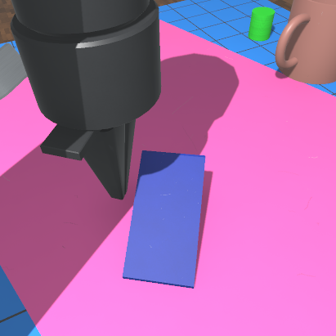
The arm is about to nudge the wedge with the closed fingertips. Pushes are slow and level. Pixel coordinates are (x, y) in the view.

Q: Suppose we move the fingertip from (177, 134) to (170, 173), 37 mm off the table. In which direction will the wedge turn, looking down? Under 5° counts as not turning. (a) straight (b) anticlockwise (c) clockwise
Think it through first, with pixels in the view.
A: In the view, it goes mostly down.
The center of mass is at (168, 205). Projected to the push's height, it's at (168, 186).
The push's line passes through the center of mass.
Pushing down, through the center of mass, slides it with almost no turn.
Answer: a
